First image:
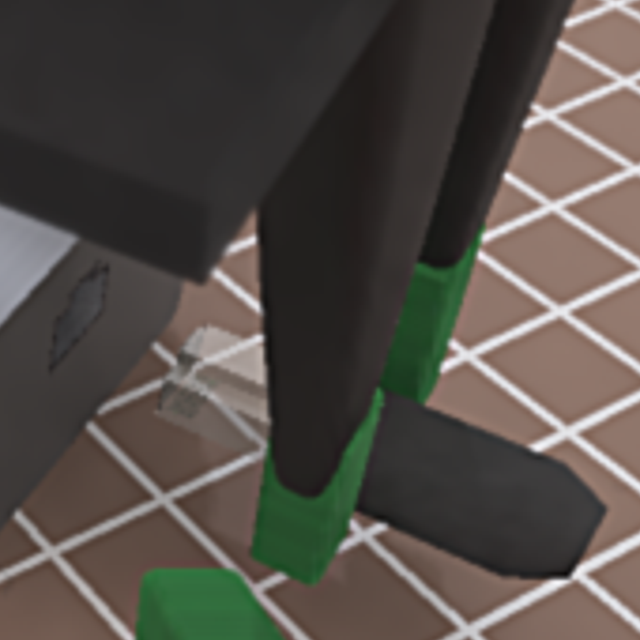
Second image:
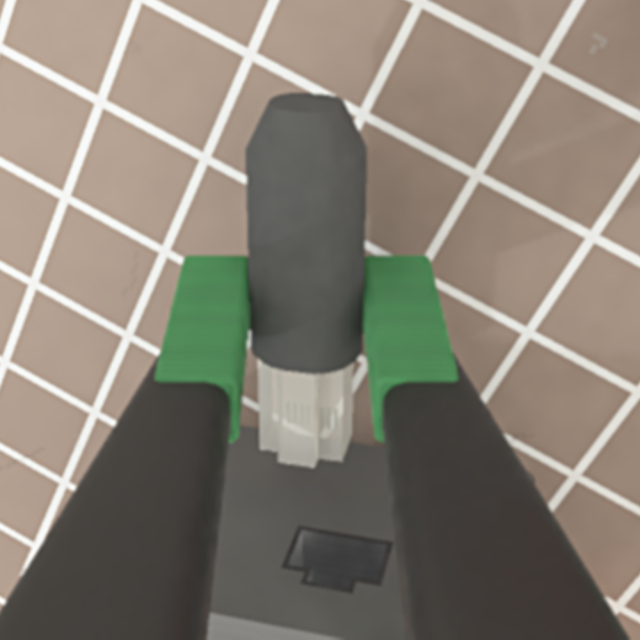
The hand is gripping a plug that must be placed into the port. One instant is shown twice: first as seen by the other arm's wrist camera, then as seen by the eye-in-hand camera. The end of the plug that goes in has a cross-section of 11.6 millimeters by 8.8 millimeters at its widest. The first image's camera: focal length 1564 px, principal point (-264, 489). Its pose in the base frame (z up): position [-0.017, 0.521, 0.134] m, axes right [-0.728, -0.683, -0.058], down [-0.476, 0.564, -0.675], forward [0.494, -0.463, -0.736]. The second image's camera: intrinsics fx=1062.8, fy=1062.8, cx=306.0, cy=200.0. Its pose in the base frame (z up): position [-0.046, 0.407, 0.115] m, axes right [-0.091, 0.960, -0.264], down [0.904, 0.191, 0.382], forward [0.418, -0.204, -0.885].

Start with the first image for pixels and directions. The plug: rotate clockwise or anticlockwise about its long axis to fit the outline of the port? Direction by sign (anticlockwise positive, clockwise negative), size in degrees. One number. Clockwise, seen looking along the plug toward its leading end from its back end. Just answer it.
-1
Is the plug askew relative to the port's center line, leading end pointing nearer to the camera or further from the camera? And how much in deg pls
0°
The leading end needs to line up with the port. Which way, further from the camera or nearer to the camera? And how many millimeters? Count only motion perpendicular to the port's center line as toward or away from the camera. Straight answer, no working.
nearer, 10.1 mm
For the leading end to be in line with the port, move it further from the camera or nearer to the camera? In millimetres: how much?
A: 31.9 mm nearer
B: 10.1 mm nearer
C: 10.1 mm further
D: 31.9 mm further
B
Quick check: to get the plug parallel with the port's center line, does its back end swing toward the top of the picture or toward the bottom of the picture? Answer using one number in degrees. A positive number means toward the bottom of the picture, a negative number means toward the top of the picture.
-1
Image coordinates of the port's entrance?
(79, 316)
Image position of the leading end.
(181, 369)
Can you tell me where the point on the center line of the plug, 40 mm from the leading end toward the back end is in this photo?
(502, 506)
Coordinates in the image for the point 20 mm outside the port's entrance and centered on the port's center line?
(232, 378)
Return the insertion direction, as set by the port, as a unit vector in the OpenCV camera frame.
[-0.80, -0.41, 0.44]
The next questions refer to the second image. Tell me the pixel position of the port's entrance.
(338, 554)
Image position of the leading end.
(306, 442)
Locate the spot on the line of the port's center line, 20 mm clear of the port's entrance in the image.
(337, 432)
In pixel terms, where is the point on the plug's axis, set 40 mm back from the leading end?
(306, 176)
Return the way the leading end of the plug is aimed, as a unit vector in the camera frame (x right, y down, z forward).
[0.00, 0.92, 0.39]
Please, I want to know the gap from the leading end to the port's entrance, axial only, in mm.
11.7 mm
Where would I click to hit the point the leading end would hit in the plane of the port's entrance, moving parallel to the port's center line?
(307, 509)
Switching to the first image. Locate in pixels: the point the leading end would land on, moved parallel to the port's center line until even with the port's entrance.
(97, 335)
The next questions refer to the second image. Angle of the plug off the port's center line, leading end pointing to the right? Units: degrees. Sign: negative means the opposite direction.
-1
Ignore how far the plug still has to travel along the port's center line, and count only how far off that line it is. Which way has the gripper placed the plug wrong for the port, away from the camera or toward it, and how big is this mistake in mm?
Away from the camera, 9.3 mm.
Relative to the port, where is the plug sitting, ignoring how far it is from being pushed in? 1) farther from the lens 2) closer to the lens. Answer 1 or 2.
1
